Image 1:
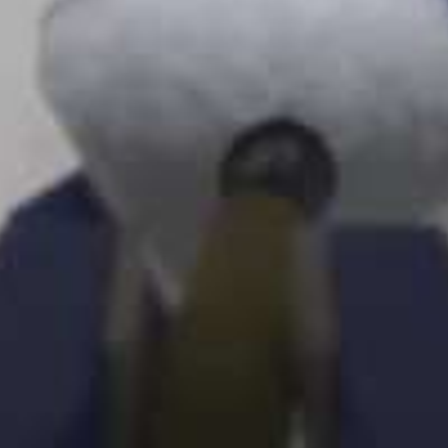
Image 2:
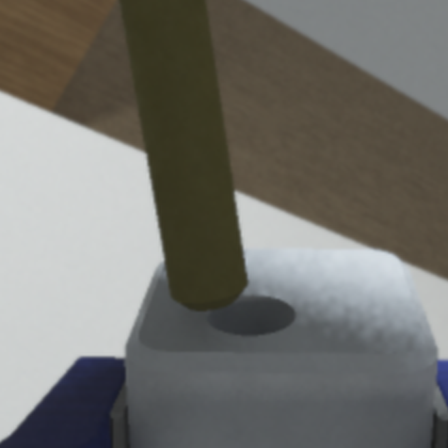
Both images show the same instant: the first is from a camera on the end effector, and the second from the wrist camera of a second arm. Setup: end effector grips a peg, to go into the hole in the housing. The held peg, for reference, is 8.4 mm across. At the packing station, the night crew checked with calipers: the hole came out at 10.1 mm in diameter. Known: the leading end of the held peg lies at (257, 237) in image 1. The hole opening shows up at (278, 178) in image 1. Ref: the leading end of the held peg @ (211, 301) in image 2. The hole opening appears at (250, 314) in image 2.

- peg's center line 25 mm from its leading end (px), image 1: (239, 316)
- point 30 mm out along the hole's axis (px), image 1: (343, 259)
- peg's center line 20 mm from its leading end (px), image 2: (181, 117)
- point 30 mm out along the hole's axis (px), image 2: (250, 42)
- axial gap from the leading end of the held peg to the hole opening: 3 mm
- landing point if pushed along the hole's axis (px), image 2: (212, 324)
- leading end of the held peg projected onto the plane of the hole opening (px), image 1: (252, 230)
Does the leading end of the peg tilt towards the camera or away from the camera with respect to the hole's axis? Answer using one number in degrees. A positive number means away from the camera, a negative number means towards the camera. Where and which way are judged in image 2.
-6
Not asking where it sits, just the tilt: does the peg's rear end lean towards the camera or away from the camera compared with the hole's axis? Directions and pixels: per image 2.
away
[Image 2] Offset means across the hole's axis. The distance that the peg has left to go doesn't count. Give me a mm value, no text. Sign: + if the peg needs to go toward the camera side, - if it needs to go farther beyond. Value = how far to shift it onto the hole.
-2
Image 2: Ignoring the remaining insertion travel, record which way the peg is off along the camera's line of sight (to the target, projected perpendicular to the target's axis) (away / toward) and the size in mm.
Toward, 2 mm
